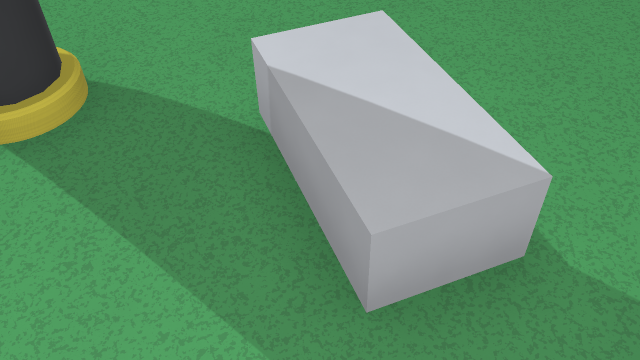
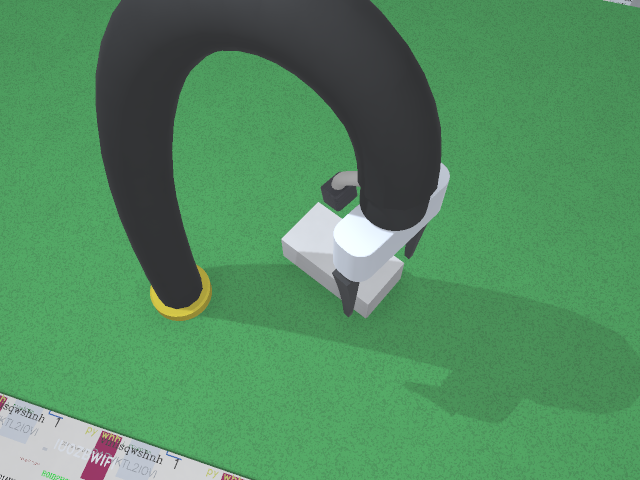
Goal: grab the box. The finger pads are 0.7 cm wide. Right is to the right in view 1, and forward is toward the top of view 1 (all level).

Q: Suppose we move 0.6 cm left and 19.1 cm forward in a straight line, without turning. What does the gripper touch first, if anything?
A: Nothing
